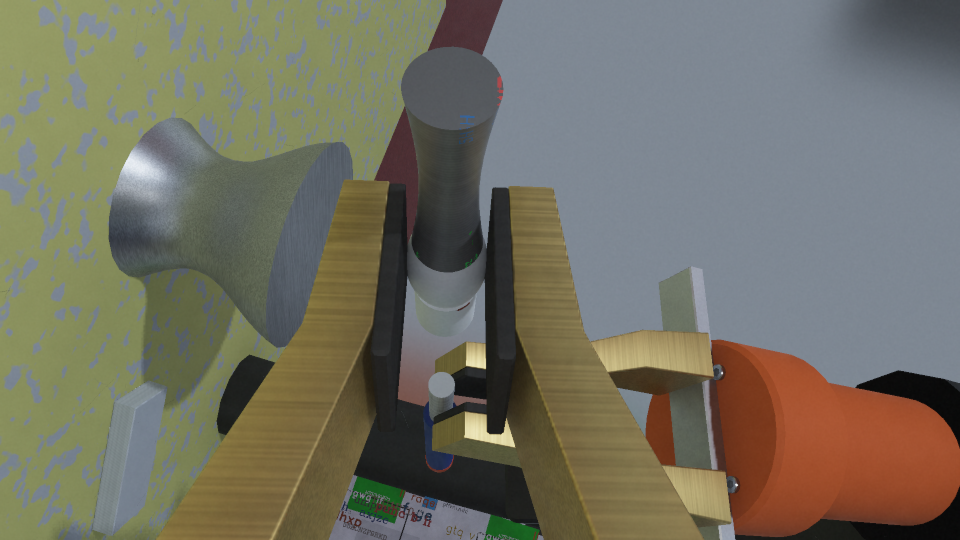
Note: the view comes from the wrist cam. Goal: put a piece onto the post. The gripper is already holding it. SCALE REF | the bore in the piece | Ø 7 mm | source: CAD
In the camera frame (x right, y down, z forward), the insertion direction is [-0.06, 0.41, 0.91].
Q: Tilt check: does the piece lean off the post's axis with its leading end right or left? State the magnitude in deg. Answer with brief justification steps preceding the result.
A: Leading end at (445, 309)
50 mm back along its center line: (449, 176)
If it were straight, that would be at (449, 176)
The difference has a component of 0.1 px left
At about 7.47 px/mm, that's 0.1 / 7.47 = 0.0 mm
Its tail end leans asin(0.0 / 50) = 0° that way
Final answer: 0 deg
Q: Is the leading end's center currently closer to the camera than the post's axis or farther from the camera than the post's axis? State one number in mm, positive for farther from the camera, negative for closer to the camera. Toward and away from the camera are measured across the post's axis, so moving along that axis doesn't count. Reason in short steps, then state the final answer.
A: Leading end at (445, 309), post at (441, 384)
Gap along the axis ≈ 43.5 mm
Pushed straight on, it lands at (443, 371)
Its miss has a component of 13.2 px farther from the camera
Scale that way ≈ 3.91 px/mm
Offset = 13.2 / 3.91 = 3.4 mm
Final answer: 3.4
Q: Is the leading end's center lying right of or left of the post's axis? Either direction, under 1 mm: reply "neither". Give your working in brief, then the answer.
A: Leading end at (445, 309), post at (441, 384)
Gap along the axis ≈ 43.5 mm
Pushed straight on, it lands at (443, 371)
Its miss has a component of 1.1 px right
Scale that way ≈ 4.02 px/mm
Offset = 1.1 / 4.02 = 0.3 mm
Final answer: neither
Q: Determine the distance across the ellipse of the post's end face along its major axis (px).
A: 27
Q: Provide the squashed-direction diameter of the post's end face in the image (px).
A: 26
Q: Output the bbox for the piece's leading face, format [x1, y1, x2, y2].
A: [416, 282, 474, 337]
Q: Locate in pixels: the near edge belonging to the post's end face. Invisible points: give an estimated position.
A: (441, 397)
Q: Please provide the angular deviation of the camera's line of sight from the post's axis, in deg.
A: 15
